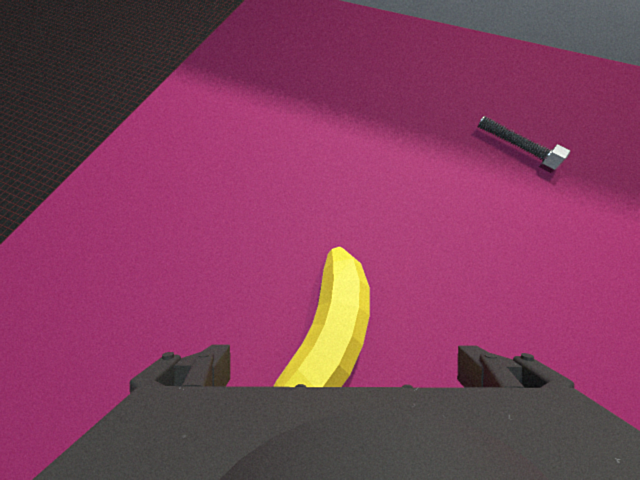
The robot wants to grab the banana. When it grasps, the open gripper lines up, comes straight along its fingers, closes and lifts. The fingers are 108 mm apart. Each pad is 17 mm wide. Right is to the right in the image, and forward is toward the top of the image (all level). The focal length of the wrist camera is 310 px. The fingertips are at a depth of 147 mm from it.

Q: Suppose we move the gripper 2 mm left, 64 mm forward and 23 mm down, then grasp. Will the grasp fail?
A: Yes

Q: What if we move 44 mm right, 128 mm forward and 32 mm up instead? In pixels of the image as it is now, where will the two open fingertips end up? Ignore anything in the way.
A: (321, 117) and (511, 116)

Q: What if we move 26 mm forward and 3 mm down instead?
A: (238, 309) and (445, 310)

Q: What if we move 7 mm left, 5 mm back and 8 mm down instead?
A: (218, 373) and (438, 374)

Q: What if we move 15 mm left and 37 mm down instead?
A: (222, 368) and (407, 369)

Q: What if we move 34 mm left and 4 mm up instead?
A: (155, 361) and (387, 362)

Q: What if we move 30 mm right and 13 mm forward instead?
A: (294, 334) and (512, 335)
